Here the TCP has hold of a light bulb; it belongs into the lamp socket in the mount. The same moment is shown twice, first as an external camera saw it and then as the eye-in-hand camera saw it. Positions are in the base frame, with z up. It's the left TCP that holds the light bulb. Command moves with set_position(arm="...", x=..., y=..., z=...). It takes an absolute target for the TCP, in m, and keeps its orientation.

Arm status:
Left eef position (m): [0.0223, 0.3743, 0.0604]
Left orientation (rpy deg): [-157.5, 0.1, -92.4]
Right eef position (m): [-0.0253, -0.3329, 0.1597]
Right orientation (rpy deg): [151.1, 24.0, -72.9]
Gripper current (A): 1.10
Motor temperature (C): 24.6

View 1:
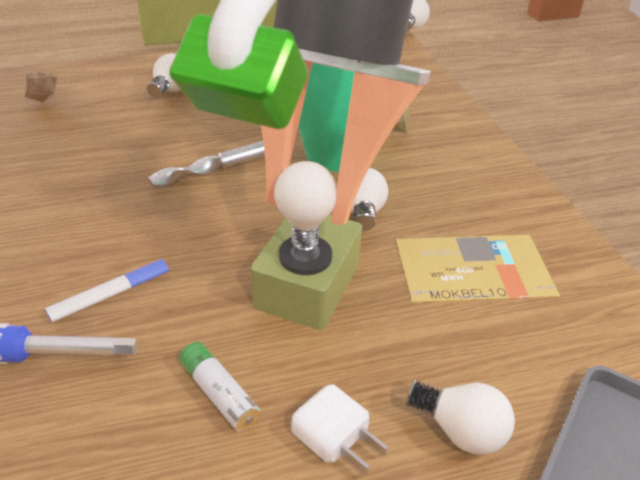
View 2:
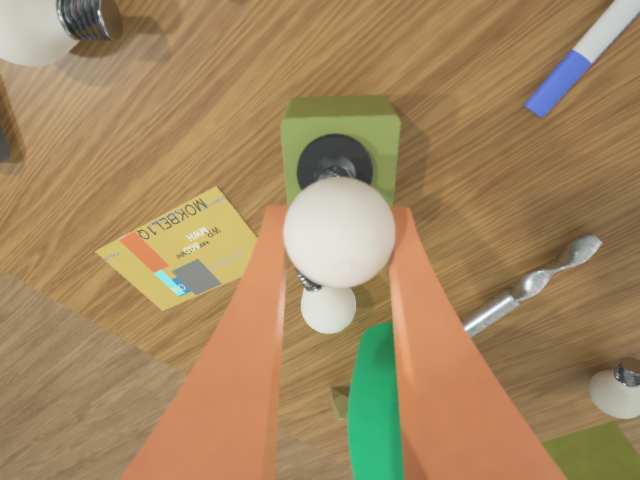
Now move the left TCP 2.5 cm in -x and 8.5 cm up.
set_position(arm="left", x=-0.0027, y=0.3743, z=0.1454)
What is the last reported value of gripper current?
1.10 A
